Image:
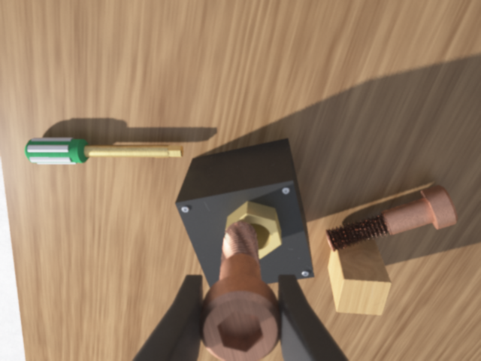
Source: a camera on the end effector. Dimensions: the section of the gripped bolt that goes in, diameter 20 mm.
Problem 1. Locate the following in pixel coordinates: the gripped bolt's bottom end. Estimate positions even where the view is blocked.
(240, 235)
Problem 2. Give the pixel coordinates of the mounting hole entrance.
(253, 237)
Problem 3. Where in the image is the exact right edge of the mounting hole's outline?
(270, 238)
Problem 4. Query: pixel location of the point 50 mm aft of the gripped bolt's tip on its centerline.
(240, 275)
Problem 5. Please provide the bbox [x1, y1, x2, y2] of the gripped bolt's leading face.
[225, 221, 255, 249]
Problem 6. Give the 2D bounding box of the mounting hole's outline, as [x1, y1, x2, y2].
[236, 223, 270, 250]
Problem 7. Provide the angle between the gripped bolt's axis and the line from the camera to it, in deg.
22 deg
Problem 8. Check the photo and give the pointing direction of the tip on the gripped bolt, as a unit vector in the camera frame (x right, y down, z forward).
[0.00, -0.24, 0.97]
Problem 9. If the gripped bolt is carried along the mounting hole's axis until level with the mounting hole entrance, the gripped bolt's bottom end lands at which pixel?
(240, 233)
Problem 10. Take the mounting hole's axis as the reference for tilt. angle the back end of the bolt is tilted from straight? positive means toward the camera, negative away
+17°
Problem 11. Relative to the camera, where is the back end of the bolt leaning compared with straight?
Toward the camera
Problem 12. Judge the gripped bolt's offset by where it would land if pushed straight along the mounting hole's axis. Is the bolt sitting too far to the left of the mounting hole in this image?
Yes
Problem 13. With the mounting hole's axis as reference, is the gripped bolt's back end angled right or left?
right
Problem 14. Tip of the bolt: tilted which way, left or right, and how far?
3° to the left
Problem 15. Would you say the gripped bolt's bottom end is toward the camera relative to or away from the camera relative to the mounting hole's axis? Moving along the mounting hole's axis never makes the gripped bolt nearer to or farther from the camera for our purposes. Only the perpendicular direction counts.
toward
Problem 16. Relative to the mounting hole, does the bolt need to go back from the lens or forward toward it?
Back from the lens, 2.4 mm.
